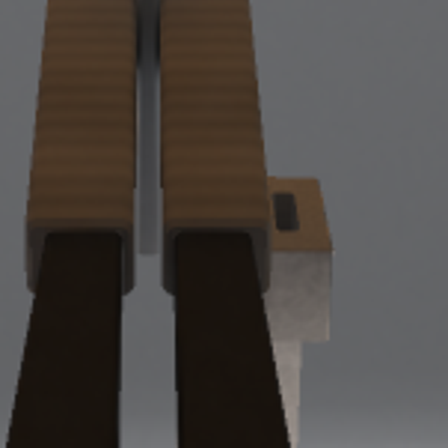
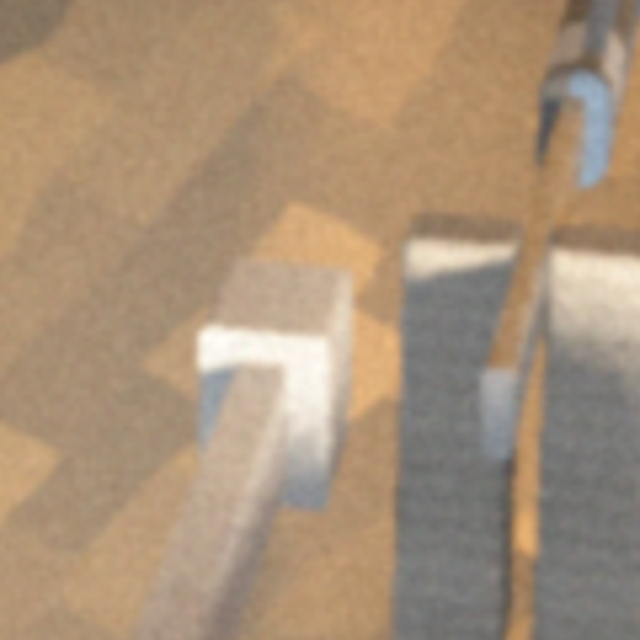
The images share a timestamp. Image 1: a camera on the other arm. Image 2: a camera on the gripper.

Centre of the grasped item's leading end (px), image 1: (285, 211)
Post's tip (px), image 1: (148, 232)
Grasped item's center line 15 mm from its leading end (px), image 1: (281, 329)
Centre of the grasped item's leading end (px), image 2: (291, 344)
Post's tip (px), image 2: (498, 414)
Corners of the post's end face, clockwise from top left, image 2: (483, 369), (515, 372), (513, 459), (481, 456)
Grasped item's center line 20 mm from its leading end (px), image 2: (240, 485)
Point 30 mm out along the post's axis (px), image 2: (443, 622)
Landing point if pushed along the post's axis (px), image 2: (292, 341)
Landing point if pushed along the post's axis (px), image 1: (285, 206)
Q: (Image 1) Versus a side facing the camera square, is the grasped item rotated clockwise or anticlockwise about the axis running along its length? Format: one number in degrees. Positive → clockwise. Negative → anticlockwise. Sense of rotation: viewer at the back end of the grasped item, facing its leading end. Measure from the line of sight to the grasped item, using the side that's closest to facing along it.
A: 7
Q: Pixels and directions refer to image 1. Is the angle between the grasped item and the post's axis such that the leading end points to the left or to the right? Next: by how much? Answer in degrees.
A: 1° right
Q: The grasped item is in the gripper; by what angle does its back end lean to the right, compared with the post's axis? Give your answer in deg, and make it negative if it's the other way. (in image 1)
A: -1
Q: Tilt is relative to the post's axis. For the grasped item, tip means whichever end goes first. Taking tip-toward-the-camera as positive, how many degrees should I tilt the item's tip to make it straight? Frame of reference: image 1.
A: 4 degrees
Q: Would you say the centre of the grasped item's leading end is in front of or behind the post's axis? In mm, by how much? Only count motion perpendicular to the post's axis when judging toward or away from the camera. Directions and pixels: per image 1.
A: 5 mm behind
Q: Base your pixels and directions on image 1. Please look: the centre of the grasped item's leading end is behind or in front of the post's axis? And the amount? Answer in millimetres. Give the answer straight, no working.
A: 5 mm behind
